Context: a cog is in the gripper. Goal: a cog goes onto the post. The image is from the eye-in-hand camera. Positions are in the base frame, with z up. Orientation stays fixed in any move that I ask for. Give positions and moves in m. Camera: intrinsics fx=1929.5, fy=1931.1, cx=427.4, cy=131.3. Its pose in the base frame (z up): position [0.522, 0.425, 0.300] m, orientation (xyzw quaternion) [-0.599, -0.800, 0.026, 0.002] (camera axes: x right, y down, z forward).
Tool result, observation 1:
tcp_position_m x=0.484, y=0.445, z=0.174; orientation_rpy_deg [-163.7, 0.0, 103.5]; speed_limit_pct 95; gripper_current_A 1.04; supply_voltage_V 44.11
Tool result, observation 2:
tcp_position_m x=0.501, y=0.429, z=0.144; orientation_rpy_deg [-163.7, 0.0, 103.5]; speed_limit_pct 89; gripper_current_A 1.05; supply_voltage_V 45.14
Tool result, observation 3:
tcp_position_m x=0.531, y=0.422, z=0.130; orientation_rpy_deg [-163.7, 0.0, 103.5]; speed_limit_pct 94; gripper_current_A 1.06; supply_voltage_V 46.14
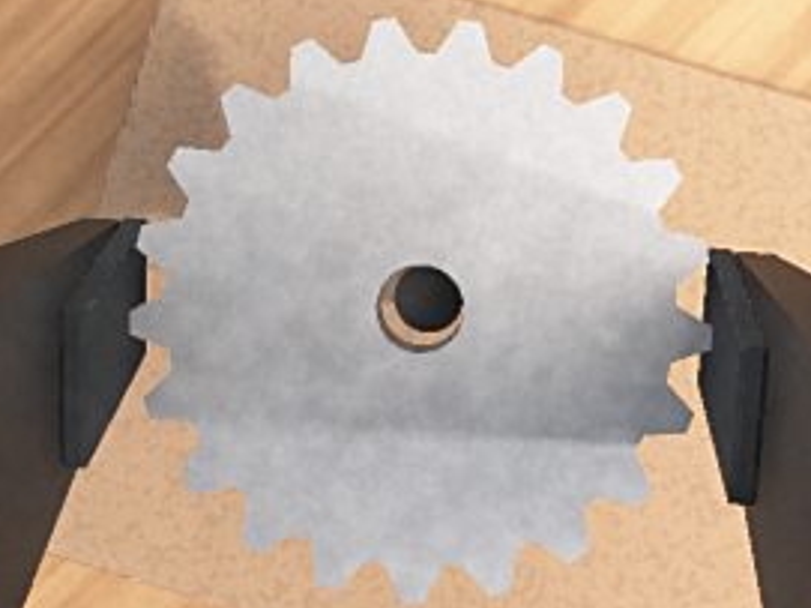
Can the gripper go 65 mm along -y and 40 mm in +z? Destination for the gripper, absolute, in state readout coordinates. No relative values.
x=0.531, y=0.357, z=0.170

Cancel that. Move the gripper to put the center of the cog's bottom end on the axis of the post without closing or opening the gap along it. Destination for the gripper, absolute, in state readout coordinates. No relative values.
x=0.531, y=0.422, z=0.130
